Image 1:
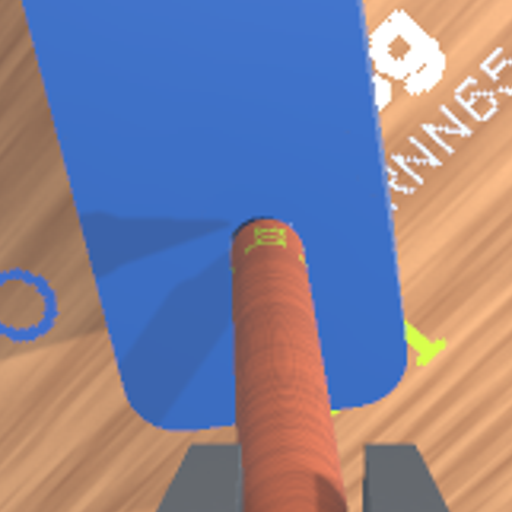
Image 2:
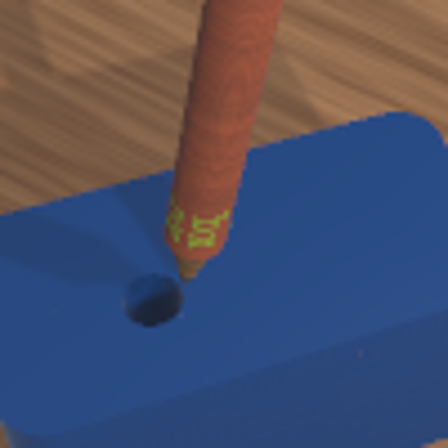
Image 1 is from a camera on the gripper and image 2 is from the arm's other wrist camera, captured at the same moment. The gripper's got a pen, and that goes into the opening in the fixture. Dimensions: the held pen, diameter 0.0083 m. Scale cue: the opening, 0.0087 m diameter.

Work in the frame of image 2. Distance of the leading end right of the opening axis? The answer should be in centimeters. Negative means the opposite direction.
0.48

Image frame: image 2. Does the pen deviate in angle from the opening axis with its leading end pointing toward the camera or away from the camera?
away

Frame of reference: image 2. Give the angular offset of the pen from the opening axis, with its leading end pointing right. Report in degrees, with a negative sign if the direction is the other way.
-8.7

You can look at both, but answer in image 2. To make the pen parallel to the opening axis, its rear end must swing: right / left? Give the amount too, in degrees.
left, 8.7°
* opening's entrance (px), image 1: (263, 250)
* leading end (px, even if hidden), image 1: (264, 225)
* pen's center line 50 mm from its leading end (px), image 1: (278, 368)
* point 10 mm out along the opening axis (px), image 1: (261, 285)
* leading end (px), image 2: (185, 283)
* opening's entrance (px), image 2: (152, 299)
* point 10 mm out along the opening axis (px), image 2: (146, 261)
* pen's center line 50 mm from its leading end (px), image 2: (232, 52)
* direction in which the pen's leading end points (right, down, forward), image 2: [-0.26, 0.57, 0.78]
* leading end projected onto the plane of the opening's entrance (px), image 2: (186, 296)
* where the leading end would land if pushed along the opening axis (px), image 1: (265, 213)
